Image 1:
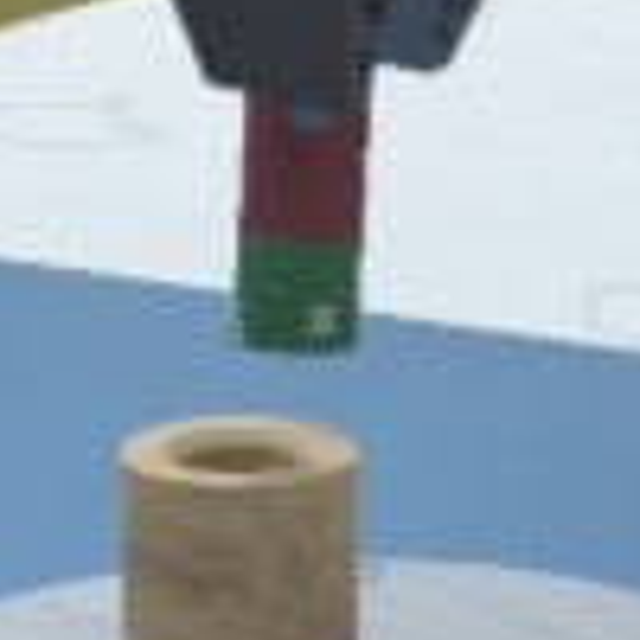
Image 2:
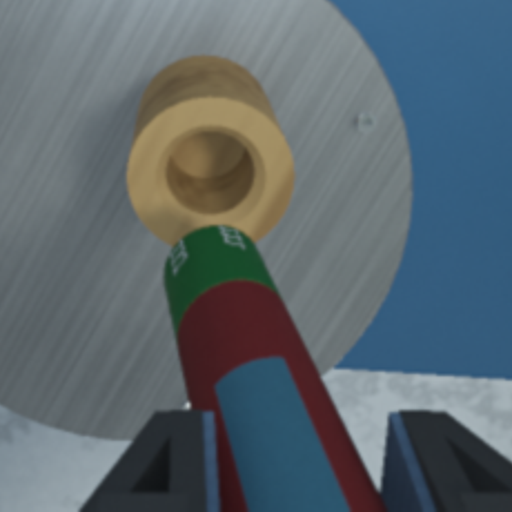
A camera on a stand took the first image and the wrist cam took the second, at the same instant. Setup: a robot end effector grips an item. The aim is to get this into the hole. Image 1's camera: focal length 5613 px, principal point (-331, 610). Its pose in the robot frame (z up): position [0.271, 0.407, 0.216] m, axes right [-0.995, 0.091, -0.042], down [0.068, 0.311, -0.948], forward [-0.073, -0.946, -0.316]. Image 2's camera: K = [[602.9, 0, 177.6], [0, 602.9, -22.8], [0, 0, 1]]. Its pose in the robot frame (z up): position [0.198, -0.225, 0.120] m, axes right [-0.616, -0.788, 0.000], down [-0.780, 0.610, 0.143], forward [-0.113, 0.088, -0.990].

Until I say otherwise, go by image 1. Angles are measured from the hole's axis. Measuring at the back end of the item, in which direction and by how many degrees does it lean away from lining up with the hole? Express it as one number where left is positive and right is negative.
-4°
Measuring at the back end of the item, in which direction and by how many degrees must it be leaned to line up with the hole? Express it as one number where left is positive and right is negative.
+4°
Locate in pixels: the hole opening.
(239, 450)
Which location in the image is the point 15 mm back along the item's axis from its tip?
(301, 214)
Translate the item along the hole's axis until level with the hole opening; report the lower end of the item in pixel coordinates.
(295, 459)
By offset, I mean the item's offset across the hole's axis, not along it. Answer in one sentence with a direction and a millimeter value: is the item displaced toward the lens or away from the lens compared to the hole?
It is displaced 3.8 mm toward the lens.
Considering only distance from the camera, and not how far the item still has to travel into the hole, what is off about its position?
It is too close to the camera
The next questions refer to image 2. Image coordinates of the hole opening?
(210, 177)
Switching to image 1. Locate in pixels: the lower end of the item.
(294, 346)
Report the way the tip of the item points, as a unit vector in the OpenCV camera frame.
[-0.03, 0.98, 0.18]
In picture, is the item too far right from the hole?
Yes
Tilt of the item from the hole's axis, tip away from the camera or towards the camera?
Towards
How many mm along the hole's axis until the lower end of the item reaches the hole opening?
13.2 mm
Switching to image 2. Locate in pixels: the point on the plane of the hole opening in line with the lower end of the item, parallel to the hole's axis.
(207, 219)
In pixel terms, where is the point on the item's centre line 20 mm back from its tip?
(250, 380)
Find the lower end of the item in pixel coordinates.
(212, 270)
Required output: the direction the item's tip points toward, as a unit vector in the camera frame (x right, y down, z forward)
[-0.16, -0.13, 0.98]
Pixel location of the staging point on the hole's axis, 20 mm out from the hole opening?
(219, 250)
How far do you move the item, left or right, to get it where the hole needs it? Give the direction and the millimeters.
1.2 mm right
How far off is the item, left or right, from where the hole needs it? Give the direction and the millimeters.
1.2 mm left
